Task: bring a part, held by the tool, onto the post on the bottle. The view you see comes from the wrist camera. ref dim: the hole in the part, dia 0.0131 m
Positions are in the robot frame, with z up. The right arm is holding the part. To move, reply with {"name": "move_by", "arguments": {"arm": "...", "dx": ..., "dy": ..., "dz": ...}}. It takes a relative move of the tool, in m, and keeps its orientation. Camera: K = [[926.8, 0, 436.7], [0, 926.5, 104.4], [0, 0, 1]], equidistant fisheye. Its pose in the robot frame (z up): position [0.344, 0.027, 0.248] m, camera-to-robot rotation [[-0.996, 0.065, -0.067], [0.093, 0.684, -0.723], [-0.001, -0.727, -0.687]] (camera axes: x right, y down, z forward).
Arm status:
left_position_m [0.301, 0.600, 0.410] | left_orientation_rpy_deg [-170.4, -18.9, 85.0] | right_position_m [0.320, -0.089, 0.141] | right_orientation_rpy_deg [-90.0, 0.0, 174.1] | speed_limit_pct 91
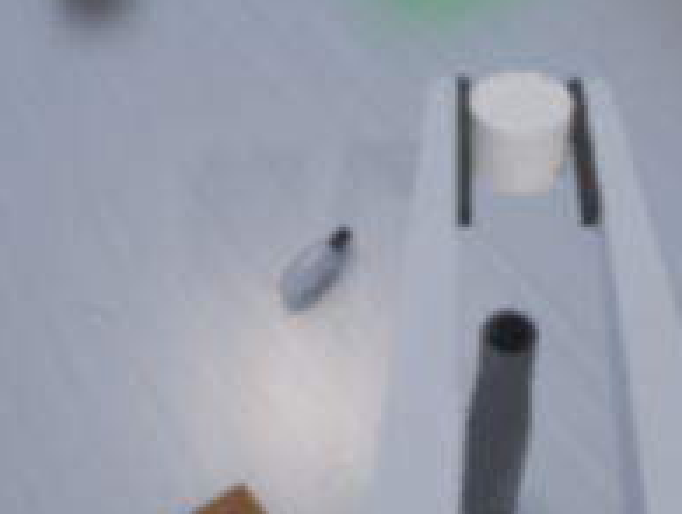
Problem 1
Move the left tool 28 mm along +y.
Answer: {"name": "move_by", "arguments": {"arm": "left", "dx": 0.000, "dy": 0.028, "dz": 0.000}}

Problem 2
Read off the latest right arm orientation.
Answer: [-90.0, 0.0, 174.1]

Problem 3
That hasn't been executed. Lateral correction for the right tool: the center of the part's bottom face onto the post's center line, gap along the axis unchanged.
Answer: {"name": "move_by", "arguments": {"arm": "right", "dx": 0.001, "dy": 0.009, "dz": 0.000}}
